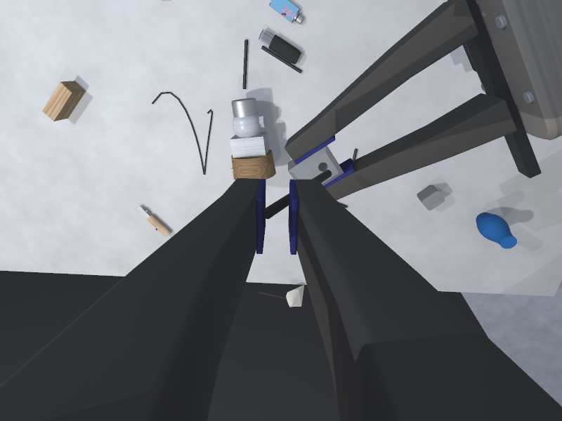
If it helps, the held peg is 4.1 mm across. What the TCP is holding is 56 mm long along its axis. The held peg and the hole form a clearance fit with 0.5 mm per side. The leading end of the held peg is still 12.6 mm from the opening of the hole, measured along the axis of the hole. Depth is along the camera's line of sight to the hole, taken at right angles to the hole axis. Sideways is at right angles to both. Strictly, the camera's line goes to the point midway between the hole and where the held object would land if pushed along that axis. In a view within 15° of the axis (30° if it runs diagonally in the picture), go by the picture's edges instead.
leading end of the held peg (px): (328, 173)
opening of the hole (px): (323, 166)
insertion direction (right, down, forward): [0.03, -0.40, 0.92]
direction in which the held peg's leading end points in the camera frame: [0.53, -0.36, 0.77]
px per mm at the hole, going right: 1.9
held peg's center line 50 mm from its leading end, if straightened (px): (344, 214)
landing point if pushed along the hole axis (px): (325, 167)
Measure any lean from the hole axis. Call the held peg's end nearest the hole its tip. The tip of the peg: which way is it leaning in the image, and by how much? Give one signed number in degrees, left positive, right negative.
-27.7°
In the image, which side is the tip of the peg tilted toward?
Right
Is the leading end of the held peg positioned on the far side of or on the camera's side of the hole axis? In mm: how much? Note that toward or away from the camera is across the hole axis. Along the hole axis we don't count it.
far side, 0.5 mm
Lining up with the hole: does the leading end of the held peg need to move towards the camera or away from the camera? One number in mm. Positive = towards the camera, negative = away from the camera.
0.5
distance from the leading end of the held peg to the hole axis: 1.3 mm
